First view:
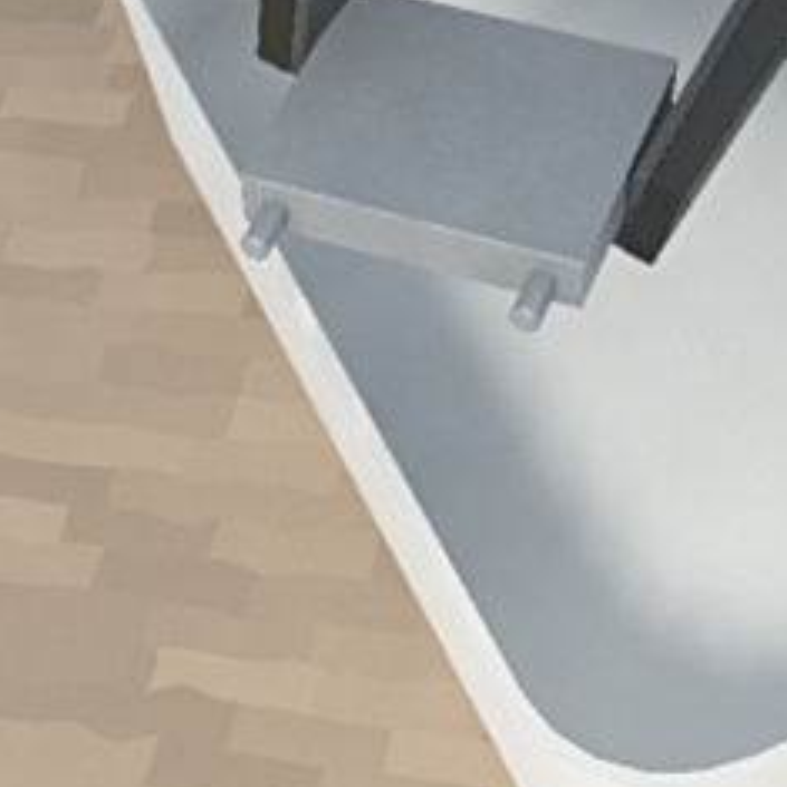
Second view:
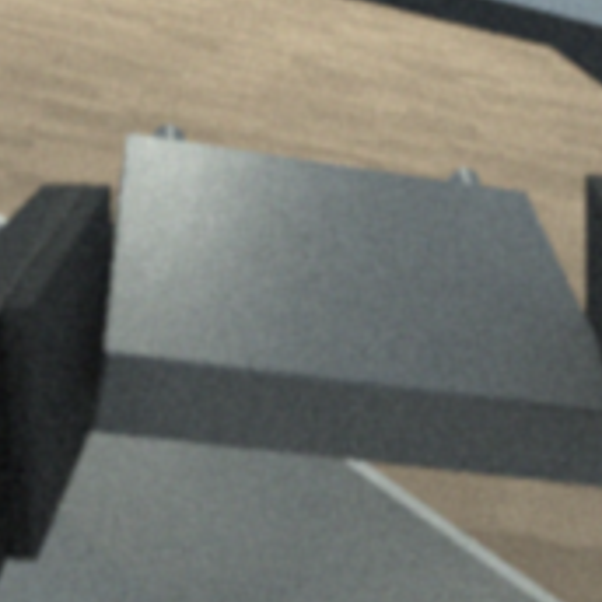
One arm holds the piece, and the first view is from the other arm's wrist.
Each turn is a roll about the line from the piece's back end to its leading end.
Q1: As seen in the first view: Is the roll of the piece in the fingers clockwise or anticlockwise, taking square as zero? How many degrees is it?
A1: Anticlockwise, 13°

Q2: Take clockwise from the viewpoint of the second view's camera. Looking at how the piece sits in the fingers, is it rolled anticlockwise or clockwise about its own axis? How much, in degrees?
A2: Clockwise, 13°

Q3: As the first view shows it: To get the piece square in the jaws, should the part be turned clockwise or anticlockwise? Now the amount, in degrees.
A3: Clockwise, 13°
